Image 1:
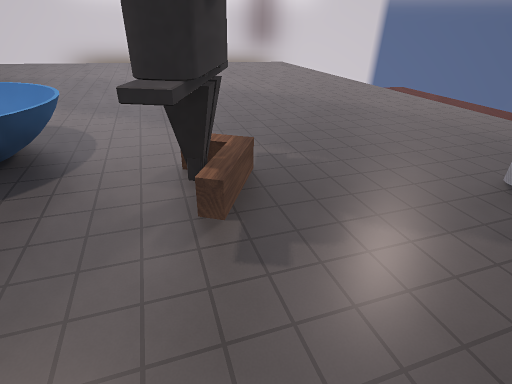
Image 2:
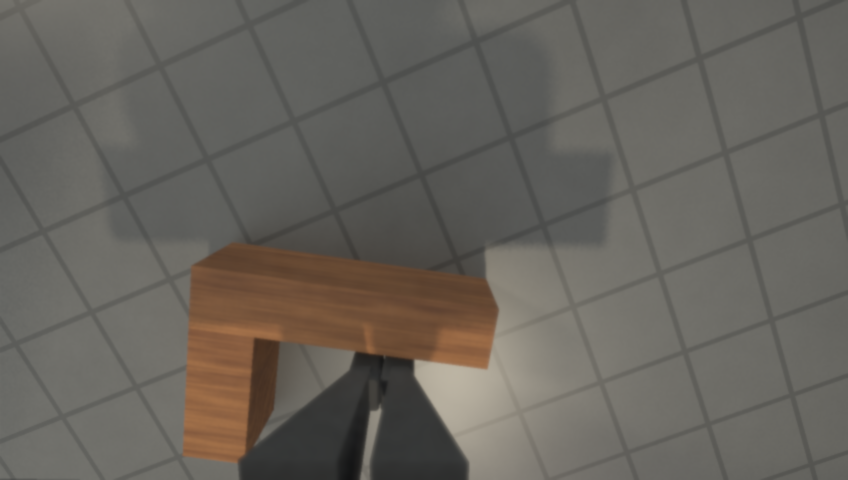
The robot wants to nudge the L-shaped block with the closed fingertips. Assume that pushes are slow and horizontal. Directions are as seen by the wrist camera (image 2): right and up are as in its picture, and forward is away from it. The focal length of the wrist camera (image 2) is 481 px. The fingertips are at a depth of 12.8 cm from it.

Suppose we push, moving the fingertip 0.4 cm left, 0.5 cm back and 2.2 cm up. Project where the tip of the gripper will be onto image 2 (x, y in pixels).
[368, 284]

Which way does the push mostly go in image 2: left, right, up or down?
up

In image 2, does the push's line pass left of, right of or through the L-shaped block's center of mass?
Right of it

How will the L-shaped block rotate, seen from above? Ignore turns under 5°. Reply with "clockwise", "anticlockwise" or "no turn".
anticlockwise

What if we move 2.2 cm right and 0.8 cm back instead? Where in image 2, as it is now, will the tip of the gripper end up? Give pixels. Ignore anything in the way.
[472, 374]

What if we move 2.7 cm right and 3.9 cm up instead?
[485, 217]

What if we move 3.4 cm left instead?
[257, 365]

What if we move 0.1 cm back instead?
[384, 366]
